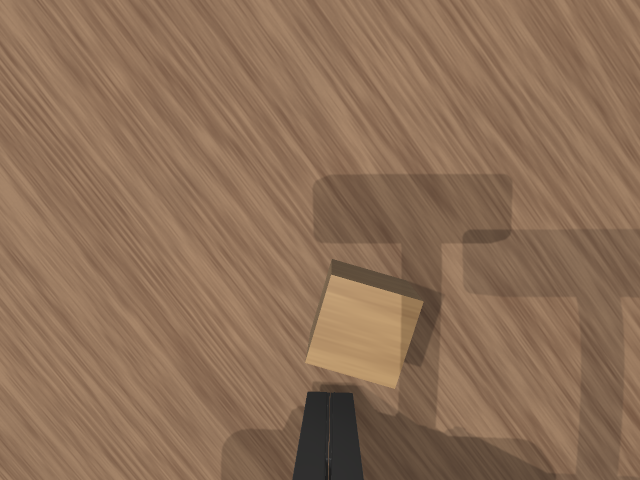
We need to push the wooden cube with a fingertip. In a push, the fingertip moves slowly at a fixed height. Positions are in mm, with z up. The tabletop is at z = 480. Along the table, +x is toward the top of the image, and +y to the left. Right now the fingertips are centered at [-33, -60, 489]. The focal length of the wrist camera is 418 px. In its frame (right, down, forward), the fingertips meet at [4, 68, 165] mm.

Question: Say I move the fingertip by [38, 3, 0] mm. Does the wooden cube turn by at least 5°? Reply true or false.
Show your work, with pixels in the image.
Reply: The push goes from [329, 411] to [322, 317].
In the image, it goes mostly up.
The center of mass is at [360, 318]. Projected to the push's height, it's at [359, 312].
The push's line passes left of the center of mass.
Pushing up, left of the center of mass, turns it clockwise.
Answer: true
